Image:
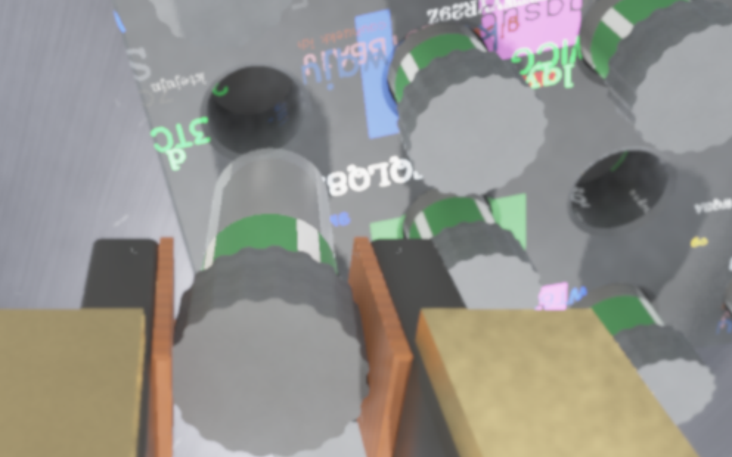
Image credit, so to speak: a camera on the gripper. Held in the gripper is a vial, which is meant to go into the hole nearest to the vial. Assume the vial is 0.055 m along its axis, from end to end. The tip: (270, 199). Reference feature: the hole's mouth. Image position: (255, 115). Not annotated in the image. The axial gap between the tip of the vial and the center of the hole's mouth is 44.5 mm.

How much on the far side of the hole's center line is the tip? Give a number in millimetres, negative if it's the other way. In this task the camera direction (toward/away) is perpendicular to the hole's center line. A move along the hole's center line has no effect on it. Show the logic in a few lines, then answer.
Tip at (270, 199), hole at (255, 115)
Gap along the axis ≈ 44.5 mm
Pushed straight in, it lands at (255, 97)
Its miss has a component of 17.4 px nearer to the camera
Scale that way ≈ 3.91 px/mm
Offset = 17.4 / 3.91 = 4.5 mm
Final answer: -4.5
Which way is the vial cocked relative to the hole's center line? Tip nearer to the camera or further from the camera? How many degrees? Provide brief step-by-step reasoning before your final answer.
Tip at (270, 199)
50 mm back along its center line: (267, 360)
If it were straight, that would be at (298, 388)
The difference has a component of 29.4 px nearer to the camera
At about 5.18 px/mm, that's 29.4 / 5.18 = 5.7 mm
Its tail end leans asin(5.7 / 50) = 7° that way, so its tip points further from the camera
Final answer: further, 7 deg
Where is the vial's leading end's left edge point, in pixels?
(220, 205)
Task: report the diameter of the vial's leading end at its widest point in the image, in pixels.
102 px
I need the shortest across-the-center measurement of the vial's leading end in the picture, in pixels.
91 px
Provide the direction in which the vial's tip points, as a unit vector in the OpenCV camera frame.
[0.09, -0.52, 0.85]
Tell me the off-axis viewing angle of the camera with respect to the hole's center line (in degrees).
26 deg
